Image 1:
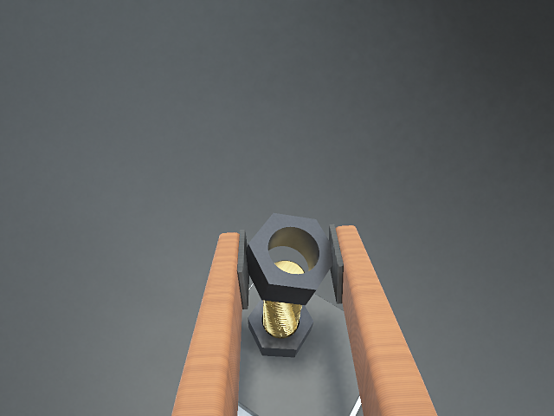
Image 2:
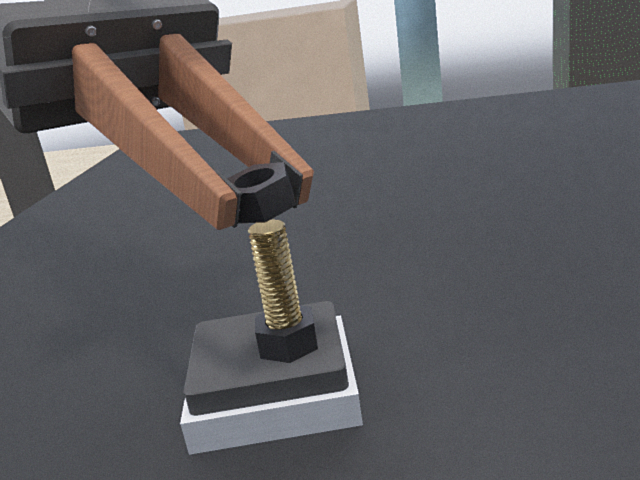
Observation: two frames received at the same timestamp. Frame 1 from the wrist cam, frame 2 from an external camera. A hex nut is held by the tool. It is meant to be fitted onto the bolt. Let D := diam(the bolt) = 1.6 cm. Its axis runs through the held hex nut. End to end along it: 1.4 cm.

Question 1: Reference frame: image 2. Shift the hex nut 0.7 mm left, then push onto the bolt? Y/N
No. Swing the hex nut's tail end 8 degrees right and 5 degrees away from the camera, pivoting on its bottom. Then make that move, and slide it straight on.
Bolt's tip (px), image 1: (285,279)
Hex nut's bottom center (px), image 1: (284,267)
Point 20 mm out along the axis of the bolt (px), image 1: (288,253)
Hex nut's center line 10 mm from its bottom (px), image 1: (291,254)
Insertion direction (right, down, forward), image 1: [-0.03, 0.54, 0.84]
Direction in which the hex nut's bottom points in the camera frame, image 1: [-0.20, 0.54, 0.82]
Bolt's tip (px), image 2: (266,226)
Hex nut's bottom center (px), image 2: (264,207)
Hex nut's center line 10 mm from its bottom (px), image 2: (257,185)
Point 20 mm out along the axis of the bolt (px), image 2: (257,180)
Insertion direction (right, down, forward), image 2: [0.14, 0.91, 0.38]
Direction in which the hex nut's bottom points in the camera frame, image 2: [0.27, 0.84, 0.47]
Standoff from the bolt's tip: 8.4 mm
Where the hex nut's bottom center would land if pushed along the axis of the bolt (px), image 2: (268,226)
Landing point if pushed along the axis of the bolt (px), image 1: (283,277)
